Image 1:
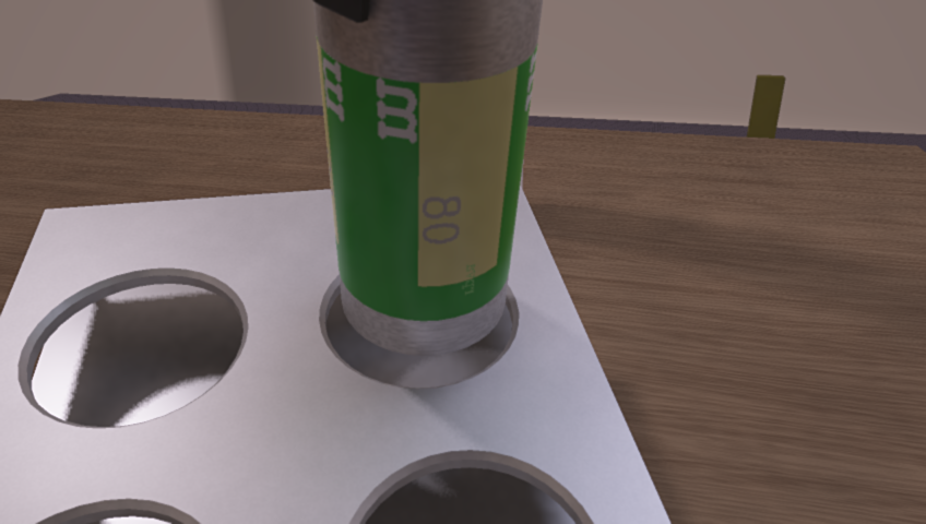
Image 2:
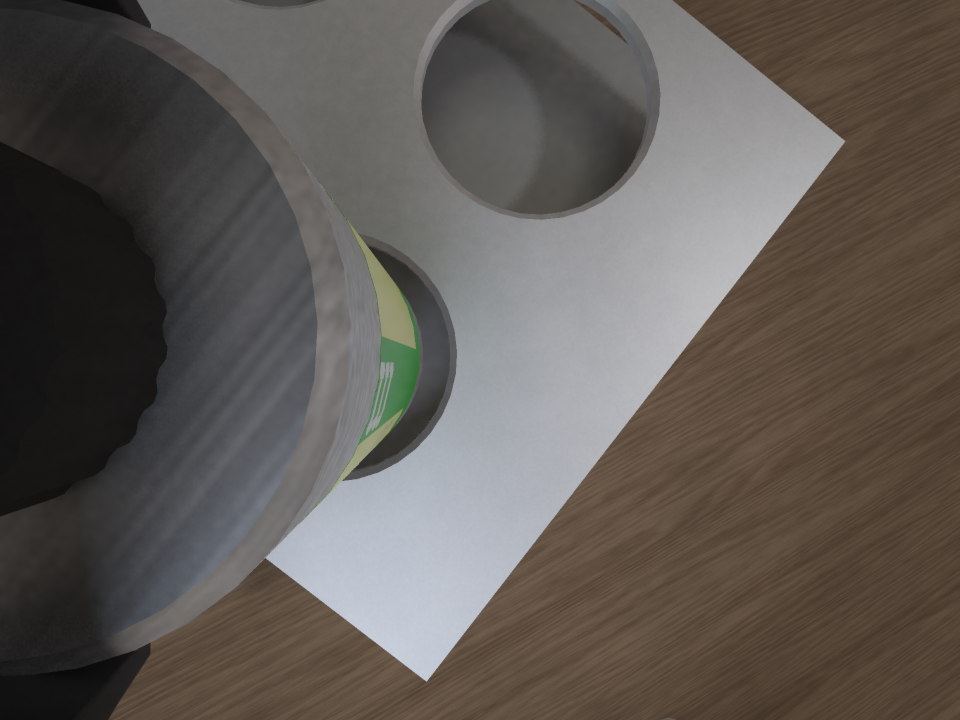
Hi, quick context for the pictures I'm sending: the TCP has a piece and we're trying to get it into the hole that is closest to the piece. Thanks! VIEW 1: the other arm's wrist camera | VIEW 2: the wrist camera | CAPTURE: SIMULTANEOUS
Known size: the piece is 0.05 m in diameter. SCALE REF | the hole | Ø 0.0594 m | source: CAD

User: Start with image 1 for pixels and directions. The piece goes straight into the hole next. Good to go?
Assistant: Yes. It's lined up and straight, so slide it straight in.
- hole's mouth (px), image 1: (420, 309)
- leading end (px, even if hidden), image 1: (424, 298)
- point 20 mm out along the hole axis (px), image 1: (420, 262)
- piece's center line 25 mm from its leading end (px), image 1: (425, 235)
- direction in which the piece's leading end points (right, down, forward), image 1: [-0.05, 0.75, 0.66]
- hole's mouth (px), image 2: (331, 355)
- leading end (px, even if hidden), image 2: (318, 355)
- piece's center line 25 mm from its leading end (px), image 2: (291, 353)
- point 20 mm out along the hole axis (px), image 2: (312, 354)
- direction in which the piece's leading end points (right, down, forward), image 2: [-0.04, 0.01, 1.00]
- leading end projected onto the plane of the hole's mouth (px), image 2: (324, 355)
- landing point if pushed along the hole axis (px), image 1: (423, 312)
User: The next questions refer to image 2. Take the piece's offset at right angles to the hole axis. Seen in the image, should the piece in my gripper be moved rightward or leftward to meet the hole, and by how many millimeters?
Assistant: Rightward, 1.7 mm
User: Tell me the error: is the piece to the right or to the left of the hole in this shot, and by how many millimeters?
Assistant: To the left, 1.7 millimeters
